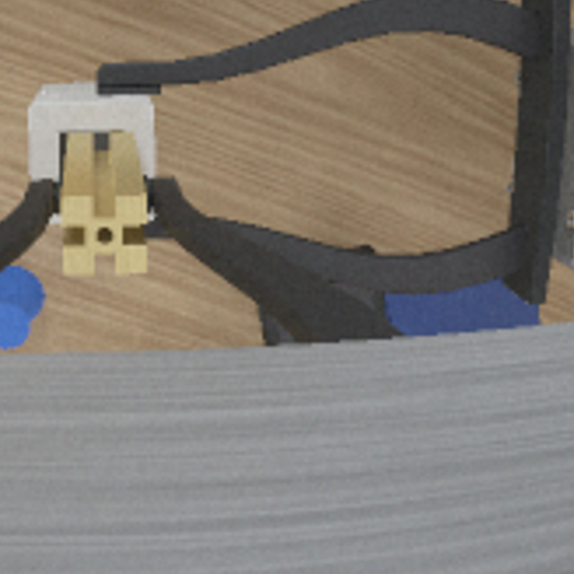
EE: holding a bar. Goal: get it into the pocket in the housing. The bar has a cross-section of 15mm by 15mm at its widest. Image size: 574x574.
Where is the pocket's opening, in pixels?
(92, 163)

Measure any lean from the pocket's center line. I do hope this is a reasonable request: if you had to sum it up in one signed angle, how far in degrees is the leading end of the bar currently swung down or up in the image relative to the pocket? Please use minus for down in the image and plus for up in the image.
+5°

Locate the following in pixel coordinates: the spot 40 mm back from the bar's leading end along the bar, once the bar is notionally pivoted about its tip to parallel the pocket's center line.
(102, 208)

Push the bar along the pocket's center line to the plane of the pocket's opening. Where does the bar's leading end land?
(101, 162)

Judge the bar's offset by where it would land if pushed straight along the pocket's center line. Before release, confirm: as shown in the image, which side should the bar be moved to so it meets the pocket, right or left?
Left

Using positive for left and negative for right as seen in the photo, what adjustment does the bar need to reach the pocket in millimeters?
+2.1 mm

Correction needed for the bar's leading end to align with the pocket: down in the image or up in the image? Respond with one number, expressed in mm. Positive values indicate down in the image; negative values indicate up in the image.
0.1

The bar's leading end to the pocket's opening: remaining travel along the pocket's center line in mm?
Hard to tell when looking along the axis: about 0 to 14 mm. A look from the side would help.

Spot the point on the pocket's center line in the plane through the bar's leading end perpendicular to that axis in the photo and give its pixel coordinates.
(92, 164)
